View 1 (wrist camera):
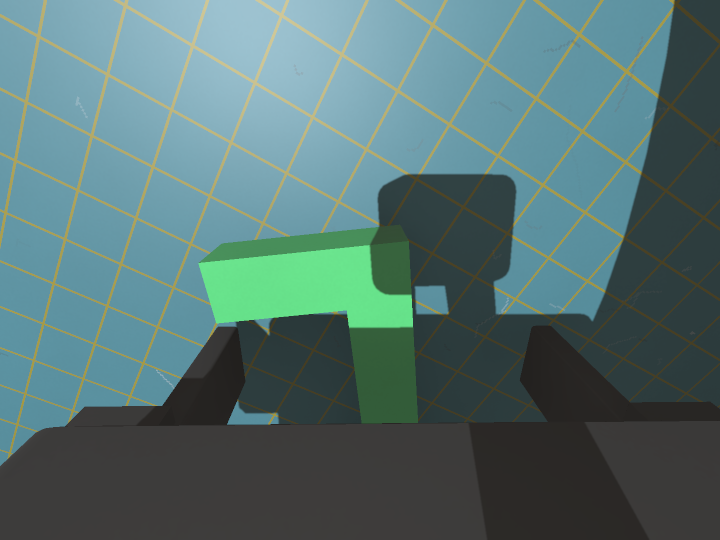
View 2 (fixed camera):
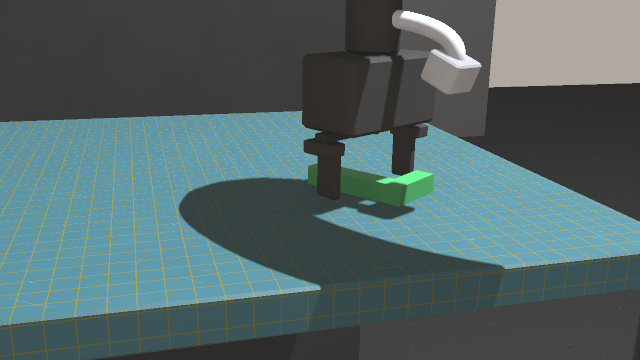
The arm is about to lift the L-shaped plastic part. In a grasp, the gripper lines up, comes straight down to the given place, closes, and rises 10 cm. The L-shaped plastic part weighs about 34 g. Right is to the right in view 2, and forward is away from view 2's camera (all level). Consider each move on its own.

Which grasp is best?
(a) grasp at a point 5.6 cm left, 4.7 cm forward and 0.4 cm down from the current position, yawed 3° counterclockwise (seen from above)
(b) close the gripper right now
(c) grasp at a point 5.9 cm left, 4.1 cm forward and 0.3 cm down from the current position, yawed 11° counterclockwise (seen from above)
(b)

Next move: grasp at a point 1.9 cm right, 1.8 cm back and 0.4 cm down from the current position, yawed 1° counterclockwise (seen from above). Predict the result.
A finger hits the L-shaped plastic part on the way in.

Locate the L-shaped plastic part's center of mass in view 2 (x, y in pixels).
(372, 183)

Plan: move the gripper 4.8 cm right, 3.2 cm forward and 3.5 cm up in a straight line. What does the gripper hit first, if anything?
Nothing

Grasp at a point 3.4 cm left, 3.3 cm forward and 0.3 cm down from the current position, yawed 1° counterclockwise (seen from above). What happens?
It's held firmly, and lifts cleanly.

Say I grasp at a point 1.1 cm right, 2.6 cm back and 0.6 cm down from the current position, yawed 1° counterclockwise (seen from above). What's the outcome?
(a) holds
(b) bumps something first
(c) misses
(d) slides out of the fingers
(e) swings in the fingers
b

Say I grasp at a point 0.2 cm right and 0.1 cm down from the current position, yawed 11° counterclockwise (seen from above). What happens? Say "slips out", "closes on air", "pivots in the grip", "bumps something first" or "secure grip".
secure grip

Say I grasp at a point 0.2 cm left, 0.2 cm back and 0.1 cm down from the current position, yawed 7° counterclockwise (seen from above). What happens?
It's held firmly, and lifts cleanly.

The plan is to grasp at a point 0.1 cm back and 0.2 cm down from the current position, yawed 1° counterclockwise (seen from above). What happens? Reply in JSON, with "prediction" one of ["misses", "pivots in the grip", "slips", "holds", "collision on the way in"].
{"prediction": "holds"}

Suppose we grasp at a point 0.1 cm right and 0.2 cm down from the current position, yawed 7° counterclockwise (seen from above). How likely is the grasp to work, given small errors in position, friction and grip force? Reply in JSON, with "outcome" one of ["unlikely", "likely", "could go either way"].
{"outcome": "likely"}

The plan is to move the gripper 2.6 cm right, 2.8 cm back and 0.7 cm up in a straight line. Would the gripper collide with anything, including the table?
Yes.

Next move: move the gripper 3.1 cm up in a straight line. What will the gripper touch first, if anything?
Nothing

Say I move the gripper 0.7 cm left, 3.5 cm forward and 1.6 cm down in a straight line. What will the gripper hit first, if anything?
The table
